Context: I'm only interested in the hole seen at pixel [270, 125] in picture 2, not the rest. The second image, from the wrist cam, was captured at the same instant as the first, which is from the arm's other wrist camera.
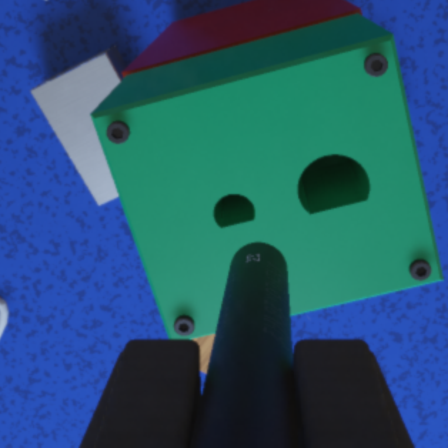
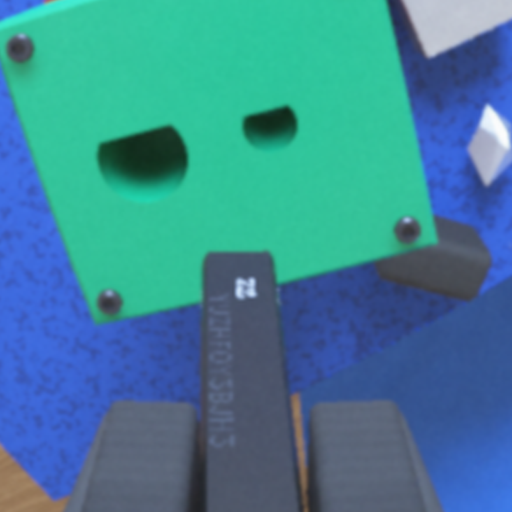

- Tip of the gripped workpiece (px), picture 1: x=258, y=270
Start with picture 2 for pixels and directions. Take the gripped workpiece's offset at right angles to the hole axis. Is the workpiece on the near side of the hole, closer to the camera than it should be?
No
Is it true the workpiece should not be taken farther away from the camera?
Yes
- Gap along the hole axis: 41 mm
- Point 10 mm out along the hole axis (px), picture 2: x=271, y=141
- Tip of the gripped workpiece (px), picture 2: x=238, y=268
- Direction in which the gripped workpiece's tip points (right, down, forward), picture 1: [0.05, -0.07, 1.00]
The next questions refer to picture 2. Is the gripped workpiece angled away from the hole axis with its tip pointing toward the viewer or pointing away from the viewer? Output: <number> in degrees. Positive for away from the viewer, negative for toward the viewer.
-11
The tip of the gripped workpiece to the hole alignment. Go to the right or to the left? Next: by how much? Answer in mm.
Right, 5 mm
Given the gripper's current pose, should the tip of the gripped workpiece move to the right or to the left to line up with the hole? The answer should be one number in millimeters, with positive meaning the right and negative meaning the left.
5
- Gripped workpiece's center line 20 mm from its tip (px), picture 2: x=244, y=374
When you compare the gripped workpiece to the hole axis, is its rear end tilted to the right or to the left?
Right
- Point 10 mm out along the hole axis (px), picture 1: x=233, y=232
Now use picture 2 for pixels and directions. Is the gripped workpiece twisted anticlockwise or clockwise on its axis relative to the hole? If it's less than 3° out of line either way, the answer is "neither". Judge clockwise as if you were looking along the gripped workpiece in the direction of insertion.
Clockwise
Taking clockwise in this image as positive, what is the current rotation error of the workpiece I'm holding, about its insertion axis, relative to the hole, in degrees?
+15°
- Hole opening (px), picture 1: x=234, y=213
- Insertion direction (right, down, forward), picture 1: [0.00, -0.26, 0.97]
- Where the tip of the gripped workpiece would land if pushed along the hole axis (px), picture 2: x=242, y=171
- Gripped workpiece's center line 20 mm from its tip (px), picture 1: x=254, y=322
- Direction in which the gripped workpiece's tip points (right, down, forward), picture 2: [-0.05, -0.43, 0.90]
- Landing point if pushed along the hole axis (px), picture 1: x=255, y=179
